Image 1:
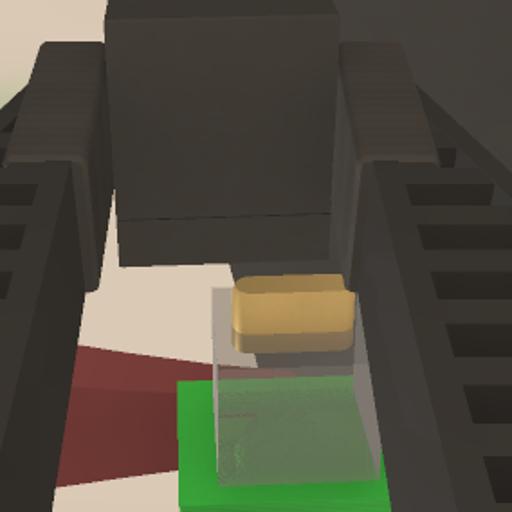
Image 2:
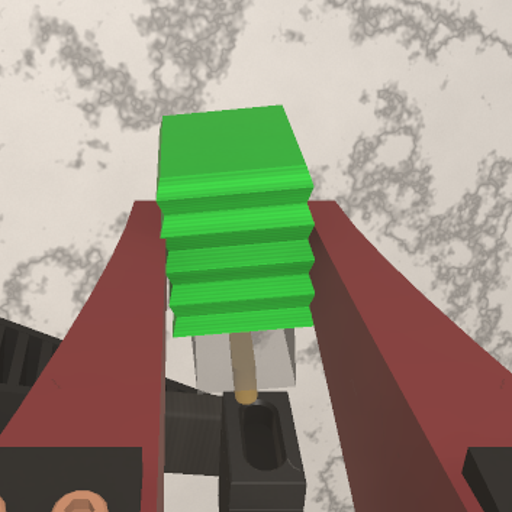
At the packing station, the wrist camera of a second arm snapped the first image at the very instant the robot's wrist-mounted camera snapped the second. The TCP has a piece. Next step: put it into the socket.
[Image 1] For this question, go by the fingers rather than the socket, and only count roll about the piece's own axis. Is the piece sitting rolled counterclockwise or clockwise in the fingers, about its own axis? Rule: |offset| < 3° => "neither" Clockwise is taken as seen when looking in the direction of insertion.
neither

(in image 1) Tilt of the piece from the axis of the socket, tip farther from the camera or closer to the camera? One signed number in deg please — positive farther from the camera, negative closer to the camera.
5.9

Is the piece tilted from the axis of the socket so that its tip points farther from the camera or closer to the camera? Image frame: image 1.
farther

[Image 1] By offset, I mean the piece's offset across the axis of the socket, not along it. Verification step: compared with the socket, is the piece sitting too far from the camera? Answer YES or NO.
NO

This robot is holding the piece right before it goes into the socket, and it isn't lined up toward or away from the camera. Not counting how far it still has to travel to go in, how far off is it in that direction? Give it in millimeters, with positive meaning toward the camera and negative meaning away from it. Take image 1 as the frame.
+2 mm
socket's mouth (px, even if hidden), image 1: [221, 233]
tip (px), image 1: [293, 283]
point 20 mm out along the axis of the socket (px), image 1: [222, 349]
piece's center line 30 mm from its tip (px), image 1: [289, 464]
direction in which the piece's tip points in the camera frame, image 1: [-0.01, -0.95, -0.32]
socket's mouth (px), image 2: [261, 432]
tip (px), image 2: [243, 379]
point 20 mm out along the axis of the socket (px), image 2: [267, 356]
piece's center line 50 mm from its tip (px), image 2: [229, 167]
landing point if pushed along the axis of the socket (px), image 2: [242, 401]
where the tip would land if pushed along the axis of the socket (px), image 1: [294, 244]

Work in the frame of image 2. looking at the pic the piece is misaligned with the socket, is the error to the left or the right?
to the left

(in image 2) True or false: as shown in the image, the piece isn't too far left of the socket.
False
